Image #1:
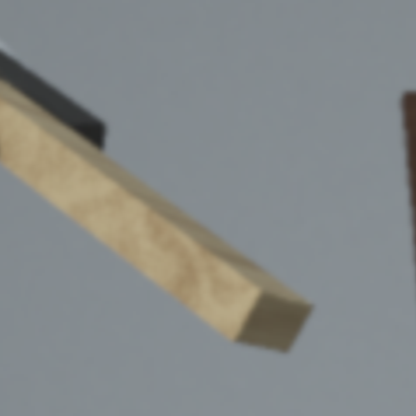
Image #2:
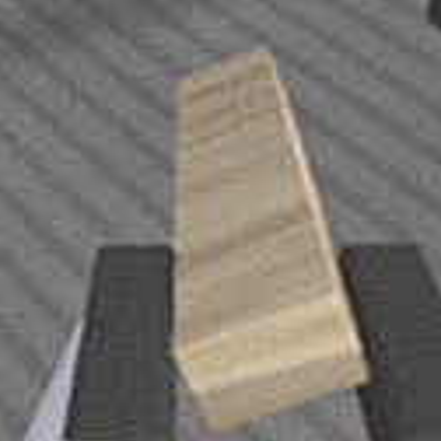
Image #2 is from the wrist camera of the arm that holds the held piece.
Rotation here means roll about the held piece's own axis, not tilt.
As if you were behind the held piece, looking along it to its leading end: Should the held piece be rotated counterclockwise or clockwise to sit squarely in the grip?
clockwise
